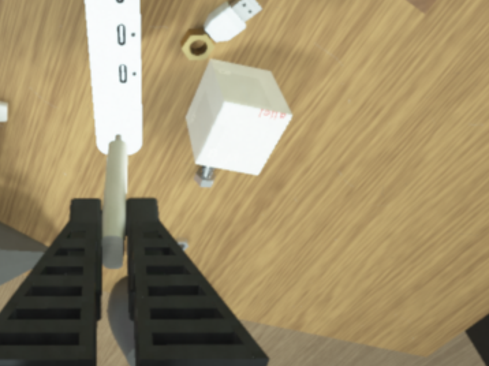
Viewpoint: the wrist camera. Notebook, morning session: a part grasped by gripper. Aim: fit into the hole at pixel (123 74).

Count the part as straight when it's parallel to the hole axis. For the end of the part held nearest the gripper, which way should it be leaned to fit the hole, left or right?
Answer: right

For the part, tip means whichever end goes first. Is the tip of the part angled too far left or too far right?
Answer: Too far right

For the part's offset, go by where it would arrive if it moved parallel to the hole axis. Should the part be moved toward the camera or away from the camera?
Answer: toward the camera

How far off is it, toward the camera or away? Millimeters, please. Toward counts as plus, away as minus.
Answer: -5.4 mm

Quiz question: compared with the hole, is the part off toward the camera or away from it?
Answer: Away from it

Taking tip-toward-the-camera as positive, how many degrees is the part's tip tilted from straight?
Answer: -3.7 degrees

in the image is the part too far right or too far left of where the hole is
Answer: too far left

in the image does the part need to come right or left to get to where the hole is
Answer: right

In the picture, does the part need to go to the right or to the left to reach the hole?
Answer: It needs to go to the right.
